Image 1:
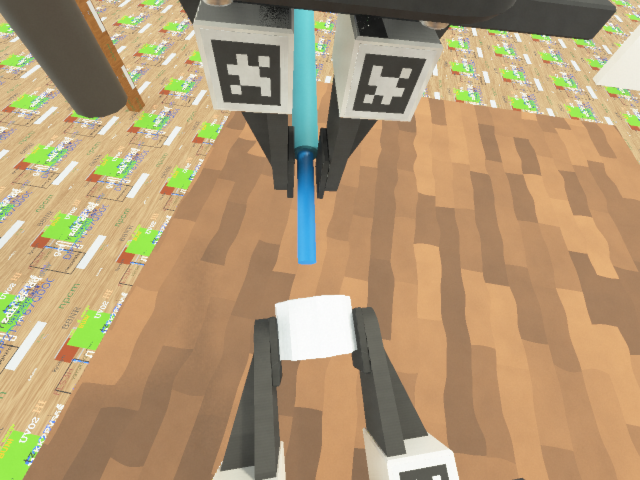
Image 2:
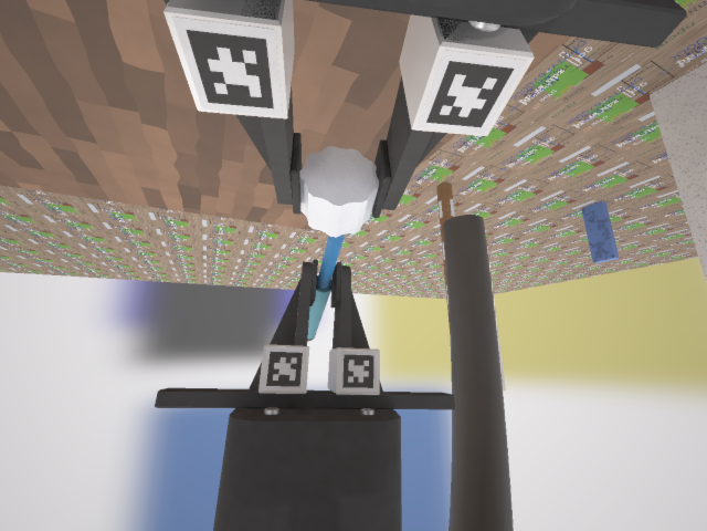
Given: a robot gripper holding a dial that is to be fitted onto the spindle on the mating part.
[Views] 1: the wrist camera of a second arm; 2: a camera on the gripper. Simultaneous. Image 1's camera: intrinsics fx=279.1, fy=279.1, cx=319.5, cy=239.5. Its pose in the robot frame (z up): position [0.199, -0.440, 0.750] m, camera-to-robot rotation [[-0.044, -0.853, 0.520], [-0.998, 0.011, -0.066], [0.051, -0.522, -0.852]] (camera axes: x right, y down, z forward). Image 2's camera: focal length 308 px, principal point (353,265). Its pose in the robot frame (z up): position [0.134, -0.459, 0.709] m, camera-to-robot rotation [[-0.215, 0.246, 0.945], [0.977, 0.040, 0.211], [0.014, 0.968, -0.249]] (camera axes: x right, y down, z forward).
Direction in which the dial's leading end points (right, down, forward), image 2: [-0.12, 0.47, 0.87]
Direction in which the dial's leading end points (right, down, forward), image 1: [-0.11, -0.95, 0.29]
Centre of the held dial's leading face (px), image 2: (336,208)
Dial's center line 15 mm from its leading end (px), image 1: (317,351)
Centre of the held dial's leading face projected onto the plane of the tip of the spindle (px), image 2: (331,227)
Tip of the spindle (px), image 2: (336,237)
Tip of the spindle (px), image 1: (307,262)
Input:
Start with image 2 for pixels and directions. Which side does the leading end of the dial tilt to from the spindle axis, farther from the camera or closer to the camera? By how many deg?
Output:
Farther, 1 degree
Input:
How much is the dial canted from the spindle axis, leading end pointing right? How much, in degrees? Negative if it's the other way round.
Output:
4
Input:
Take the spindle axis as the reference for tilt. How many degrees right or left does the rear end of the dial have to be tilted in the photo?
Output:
4° right.
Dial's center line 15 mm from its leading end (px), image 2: (340,176)
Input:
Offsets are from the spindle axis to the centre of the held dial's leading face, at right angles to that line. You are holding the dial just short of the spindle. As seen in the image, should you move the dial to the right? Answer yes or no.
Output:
Yes
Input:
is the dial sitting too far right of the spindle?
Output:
no
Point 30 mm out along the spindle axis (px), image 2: (352,178)
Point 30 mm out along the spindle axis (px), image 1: (308,366)
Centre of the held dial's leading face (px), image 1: (312,300)
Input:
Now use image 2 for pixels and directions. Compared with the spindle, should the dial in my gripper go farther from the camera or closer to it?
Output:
It should go closer to the camera.
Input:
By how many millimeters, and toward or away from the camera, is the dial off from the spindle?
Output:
3.5 mm away from the camera.
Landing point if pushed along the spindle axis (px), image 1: (311,265)
